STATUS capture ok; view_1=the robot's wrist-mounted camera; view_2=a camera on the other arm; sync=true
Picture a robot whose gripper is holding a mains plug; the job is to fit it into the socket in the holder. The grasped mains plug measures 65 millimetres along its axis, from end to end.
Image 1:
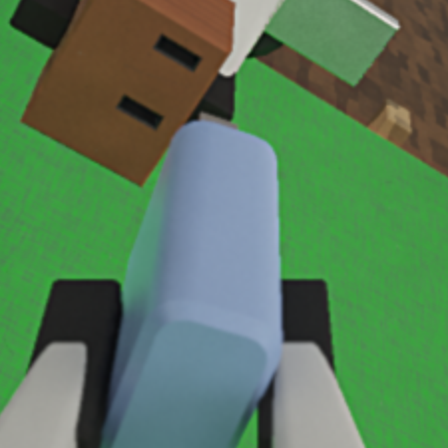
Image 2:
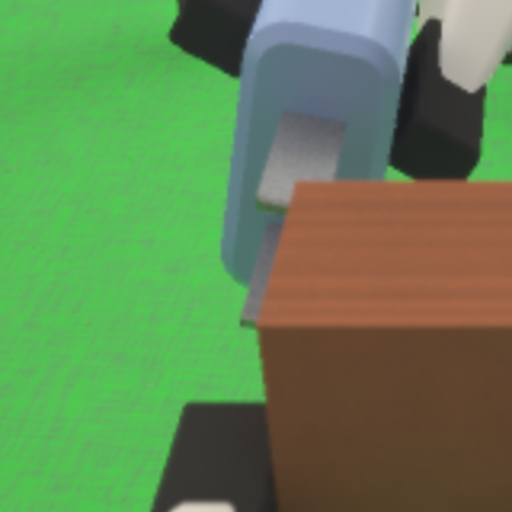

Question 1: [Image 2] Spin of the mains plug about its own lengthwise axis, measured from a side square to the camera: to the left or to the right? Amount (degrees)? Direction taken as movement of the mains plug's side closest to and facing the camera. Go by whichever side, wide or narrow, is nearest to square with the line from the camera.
Left, 6 degrees
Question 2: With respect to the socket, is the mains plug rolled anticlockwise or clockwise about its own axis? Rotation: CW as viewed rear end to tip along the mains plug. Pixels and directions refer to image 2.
Anticlockwise
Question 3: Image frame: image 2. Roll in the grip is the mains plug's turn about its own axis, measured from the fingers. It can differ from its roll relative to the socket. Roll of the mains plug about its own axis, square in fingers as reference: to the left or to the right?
Left
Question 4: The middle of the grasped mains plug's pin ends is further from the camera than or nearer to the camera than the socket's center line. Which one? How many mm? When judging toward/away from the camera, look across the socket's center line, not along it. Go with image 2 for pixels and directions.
Further, 5.5 mm
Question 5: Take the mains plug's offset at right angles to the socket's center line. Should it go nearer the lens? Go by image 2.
Yes
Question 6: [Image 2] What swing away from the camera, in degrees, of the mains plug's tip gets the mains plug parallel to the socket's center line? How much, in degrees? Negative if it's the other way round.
0
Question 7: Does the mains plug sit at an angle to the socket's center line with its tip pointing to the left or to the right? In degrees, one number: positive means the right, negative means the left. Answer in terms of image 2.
0
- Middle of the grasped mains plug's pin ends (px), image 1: [205, 154]
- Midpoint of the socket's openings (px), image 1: [158, 83]
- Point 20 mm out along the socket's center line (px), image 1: [147, 137]
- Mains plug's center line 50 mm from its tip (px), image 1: [188, 340]
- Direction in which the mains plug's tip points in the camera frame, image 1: [0.00, -0.57, 0.82]
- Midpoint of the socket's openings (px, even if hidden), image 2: [395, 296]
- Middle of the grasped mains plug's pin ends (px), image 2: [281, 271]
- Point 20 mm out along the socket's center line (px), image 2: [411, 189]
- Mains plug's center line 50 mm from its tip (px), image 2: [338, 54]
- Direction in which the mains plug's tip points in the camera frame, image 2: [0.00, 0.59, -0.81]
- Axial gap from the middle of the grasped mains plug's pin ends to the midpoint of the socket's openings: 9.2 mm
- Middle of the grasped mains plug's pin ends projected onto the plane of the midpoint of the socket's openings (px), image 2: [267, 324]
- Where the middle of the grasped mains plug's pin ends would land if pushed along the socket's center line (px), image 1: [208, 129]
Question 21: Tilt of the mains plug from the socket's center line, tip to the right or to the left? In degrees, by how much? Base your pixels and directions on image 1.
0 degrees
